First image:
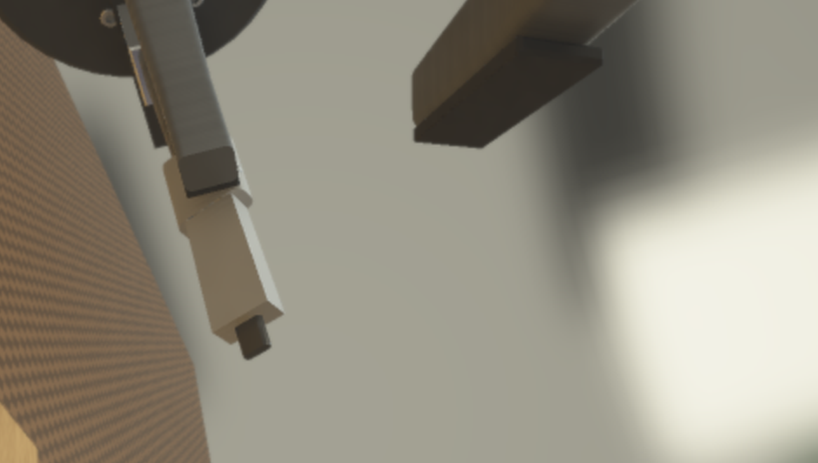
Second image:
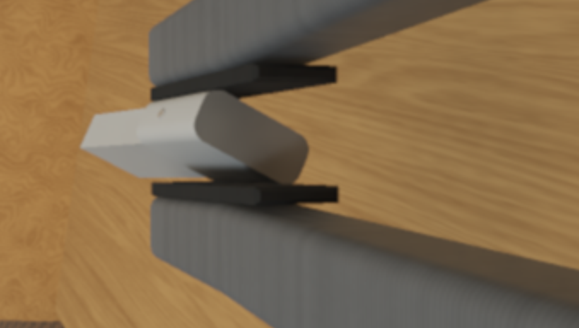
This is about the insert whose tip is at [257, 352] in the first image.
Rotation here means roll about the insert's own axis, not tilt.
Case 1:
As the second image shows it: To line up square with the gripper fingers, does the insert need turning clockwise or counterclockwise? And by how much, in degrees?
counterclockwise, 26°
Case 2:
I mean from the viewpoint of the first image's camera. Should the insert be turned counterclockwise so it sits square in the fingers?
no
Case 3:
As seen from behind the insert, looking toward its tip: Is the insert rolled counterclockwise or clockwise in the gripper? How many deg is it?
clockwise, 26°
